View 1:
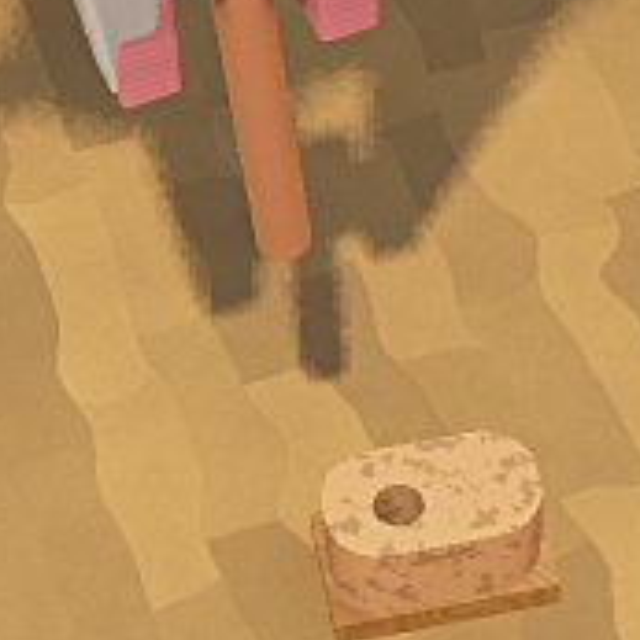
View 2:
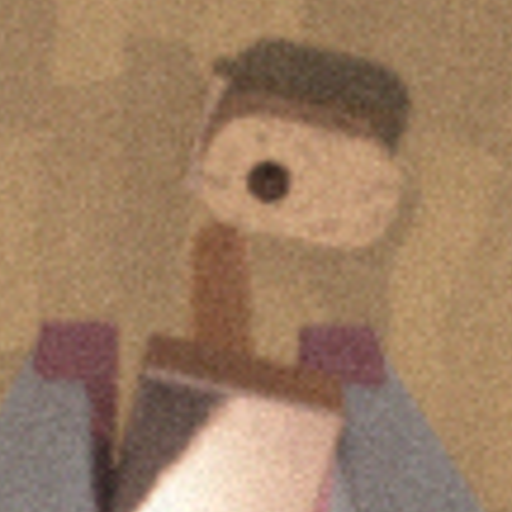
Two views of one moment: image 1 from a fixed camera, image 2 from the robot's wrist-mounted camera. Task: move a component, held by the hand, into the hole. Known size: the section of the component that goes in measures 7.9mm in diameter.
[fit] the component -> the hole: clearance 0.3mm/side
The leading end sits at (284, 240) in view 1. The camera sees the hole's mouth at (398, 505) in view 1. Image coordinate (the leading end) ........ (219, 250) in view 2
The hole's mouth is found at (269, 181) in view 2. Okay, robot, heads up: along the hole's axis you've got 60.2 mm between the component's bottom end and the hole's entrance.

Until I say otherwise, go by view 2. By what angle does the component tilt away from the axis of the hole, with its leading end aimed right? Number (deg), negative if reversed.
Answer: 1

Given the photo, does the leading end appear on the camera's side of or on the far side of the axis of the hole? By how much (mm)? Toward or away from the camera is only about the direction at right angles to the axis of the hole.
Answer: Camera's side, 12.1 mm

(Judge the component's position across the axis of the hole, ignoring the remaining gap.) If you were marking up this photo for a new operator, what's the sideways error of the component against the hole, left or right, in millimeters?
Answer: Left, 9.2 mm

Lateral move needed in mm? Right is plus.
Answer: 9.2 mm

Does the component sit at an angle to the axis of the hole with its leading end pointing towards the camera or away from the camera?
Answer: Away

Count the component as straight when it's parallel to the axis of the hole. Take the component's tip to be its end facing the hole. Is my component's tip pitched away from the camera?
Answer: Yes.
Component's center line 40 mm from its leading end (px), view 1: (247, 30)
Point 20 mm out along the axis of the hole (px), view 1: (394, 431)
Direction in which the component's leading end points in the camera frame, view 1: [0.08, 0.65, 0.75]
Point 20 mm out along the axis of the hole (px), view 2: (277, 220)
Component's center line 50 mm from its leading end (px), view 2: (220, 404)
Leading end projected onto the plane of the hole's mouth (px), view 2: (207, 126)
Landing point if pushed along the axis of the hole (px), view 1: (309, 483)

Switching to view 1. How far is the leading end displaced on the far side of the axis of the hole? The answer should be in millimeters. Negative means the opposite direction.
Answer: 5.8

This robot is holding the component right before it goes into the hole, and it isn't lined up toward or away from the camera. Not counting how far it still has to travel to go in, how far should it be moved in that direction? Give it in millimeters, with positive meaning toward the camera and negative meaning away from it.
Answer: +5.8 mm
